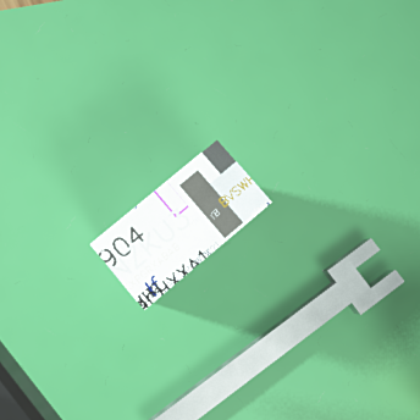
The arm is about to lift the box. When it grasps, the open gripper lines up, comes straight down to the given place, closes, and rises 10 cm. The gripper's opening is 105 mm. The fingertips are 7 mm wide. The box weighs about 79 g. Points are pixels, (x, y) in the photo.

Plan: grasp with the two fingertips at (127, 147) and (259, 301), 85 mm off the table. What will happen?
The fingers miss it, and close on air.
